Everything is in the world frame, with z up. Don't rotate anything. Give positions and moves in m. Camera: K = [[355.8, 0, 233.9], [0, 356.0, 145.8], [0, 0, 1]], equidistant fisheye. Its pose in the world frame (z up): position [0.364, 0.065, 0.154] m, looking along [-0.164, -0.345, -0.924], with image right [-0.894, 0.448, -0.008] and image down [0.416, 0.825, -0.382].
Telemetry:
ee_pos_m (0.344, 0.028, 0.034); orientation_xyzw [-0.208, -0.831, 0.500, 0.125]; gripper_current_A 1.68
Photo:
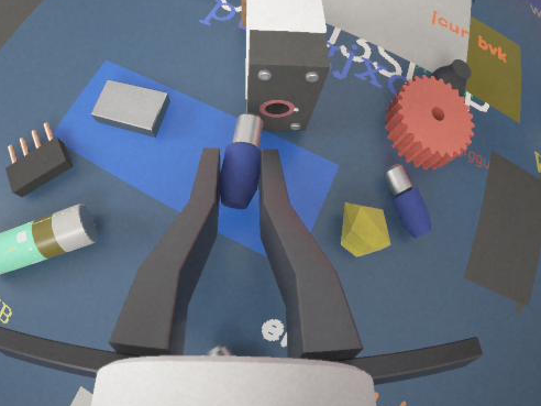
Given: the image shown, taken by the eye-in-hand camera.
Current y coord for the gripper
0.028
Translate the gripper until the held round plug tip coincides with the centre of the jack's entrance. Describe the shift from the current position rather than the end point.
(-0.015, -0.003, -0.011)
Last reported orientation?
[-0.208, -0.831, 0.500, 0.125]
